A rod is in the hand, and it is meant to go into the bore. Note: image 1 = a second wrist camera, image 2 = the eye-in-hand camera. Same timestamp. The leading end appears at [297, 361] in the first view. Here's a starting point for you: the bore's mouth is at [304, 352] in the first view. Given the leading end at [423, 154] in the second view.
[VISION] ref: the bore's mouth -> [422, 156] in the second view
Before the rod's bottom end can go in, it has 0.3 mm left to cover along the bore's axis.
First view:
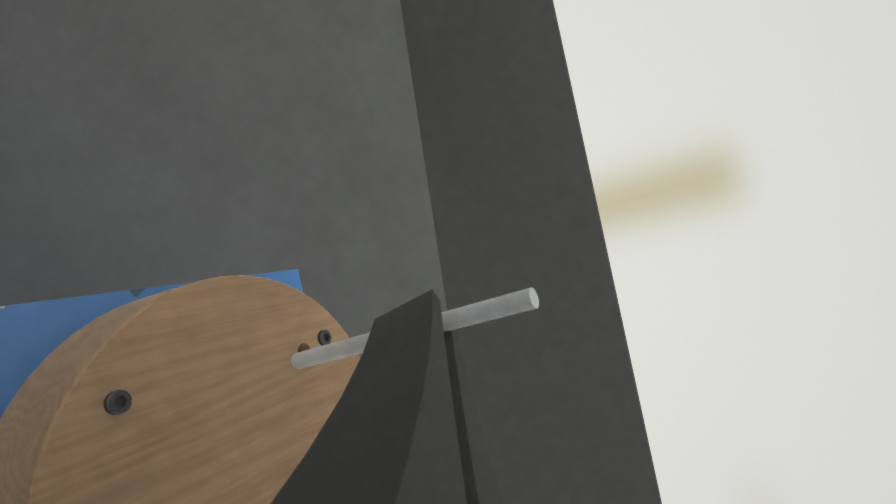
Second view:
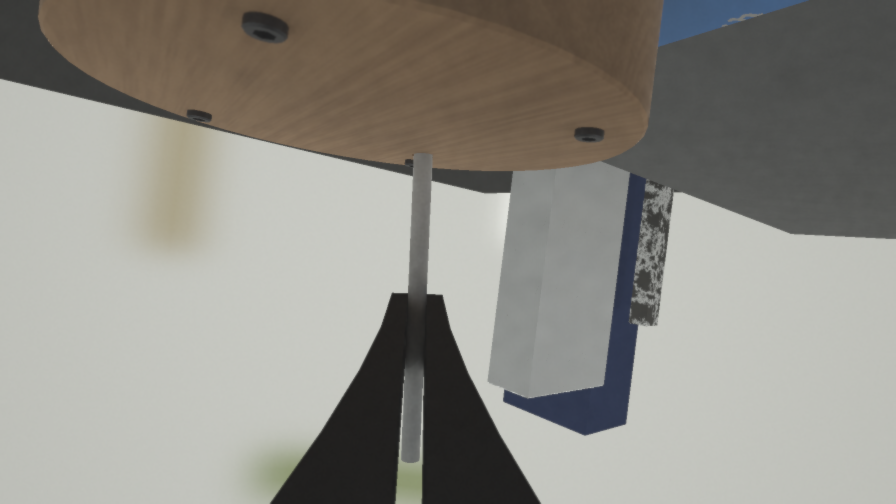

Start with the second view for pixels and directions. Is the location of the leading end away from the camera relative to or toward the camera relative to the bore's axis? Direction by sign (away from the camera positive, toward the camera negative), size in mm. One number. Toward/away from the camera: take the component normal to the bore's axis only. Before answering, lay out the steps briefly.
The second view: leading end at [423, 154], bore at [422, 156]
The first view: leading end at [297, 361], bore at [304, 352]
Let g be the gap along the axis, d the offset away from the second view's camera, and s the offset to the right in the second view
s ≈ 0.2 mm
In the second view it looks -0.3 mm out along the axis: 0.98 g + 0.17 d = -0.3
In the first view it looks 1.8 mm across the axis (down is positive): -0.57 d - 0.82 s = 1.8
Solving: g = 0.3 mm, d = -3.4 mm
Final answer: -3.4

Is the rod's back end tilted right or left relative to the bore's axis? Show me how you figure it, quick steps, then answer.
Leading end at [423, 154]
50 mm back along its center line: [413, 389]
If it were straight, that would be at [395, 388]
The difference has a component of 18.3 px right
At about 4.7 px/mm, that's 18.3 / 4.7 = 3.9 mm
Its back end leans asin(3.9 / 50) = 4° that way, so its leading end points left
Final answer: Right

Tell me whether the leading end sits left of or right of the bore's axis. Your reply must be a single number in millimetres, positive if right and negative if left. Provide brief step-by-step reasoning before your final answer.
Leading end at [423, 154], bore at [422, 156]
Gap along the axis ≈ 0.3 mm
Pushed straight in, it lands at [423, 153]
Its miss has a component of 0.7 px right
Scale that way ≈ 4.65 px/mm
Offset = 0.7 / 4.65 = 0.2 mm
Final answer: 0.2
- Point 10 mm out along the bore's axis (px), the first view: [333, 347]
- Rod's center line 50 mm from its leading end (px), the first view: [466, 315]
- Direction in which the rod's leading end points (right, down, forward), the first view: [-0.82, 0.29, 0.49]
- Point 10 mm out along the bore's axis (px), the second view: [416, 201]
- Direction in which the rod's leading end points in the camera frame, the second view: [0.04, -1.00, -0.01]
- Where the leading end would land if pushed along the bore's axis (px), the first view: [296, 361]

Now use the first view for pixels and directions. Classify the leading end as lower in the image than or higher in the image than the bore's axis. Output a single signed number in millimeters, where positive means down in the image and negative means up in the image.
1.9

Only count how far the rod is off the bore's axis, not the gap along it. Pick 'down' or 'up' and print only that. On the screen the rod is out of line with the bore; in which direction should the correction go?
up
